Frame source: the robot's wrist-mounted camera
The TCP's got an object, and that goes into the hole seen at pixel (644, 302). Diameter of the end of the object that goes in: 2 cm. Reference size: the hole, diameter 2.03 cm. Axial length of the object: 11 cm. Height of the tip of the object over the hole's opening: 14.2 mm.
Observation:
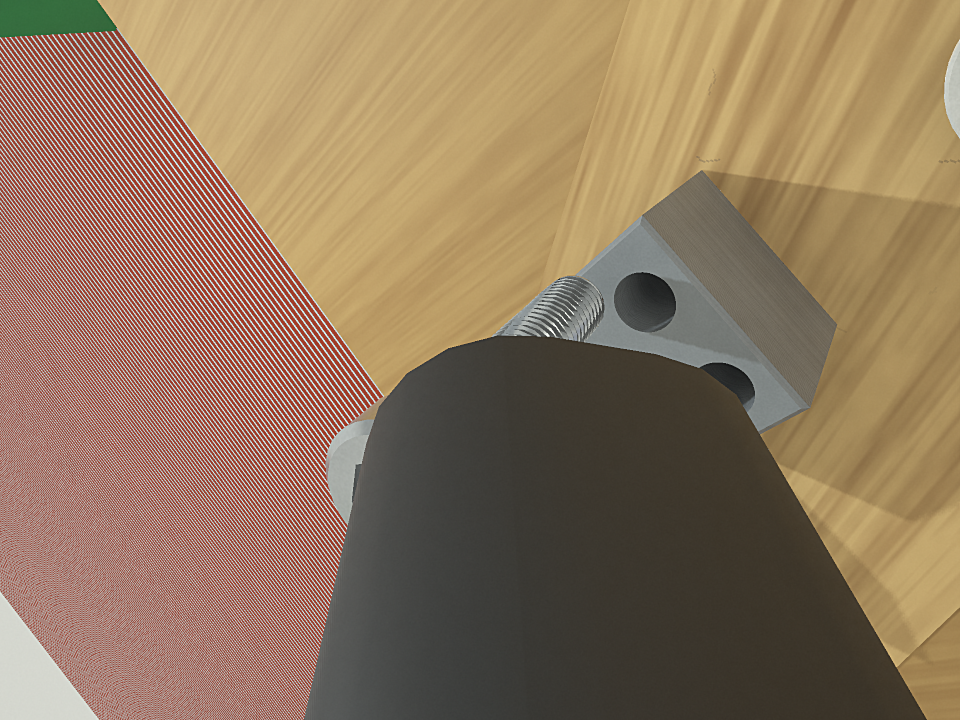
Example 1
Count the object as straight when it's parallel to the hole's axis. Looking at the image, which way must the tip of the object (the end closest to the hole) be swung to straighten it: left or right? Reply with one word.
right
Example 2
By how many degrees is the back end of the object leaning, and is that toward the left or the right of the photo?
6°, toward the right.
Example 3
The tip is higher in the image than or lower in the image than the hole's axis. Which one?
Higher
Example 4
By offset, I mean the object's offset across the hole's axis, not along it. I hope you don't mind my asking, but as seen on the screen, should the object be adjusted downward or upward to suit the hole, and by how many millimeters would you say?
Downward, 0.9 mm
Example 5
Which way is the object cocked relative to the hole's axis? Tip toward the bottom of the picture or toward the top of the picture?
Down
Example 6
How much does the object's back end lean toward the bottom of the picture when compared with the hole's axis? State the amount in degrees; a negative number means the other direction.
-3
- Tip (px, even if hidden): [574, 304]
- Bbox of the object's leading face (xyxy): [547, 276, 602, 331]
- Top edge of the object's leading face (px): [577, 276]
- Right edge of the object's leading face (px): [602, 309]
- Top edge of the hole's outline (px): [647, 272]
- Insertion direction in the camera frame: [0.51, -0.41, 0.76]
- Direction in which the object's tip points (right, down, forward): [0.42, -0.39, 0.82]
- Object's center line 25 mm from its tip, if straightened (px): [539, 335]
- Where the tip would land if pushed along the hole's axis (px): [592, 289]
